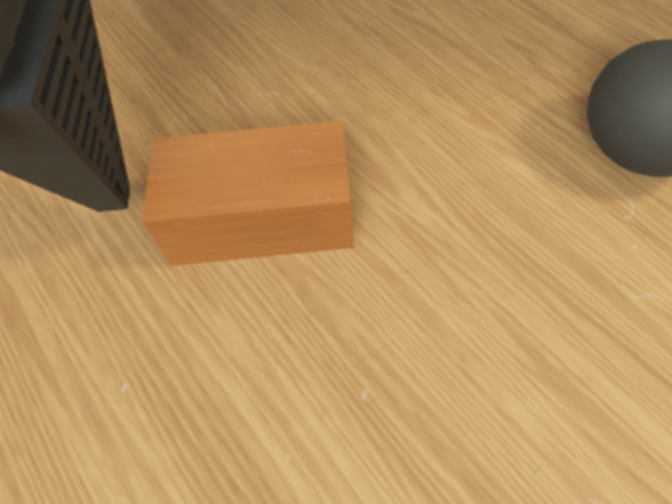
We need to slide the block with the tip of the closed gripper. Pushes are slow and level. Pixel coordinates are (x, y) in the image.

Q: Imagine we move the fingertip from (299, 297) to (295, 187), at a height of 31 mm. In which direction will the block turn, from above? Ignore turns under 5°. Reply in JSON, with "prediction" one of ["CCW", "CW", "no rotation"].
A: {"prediction": "CCW"}
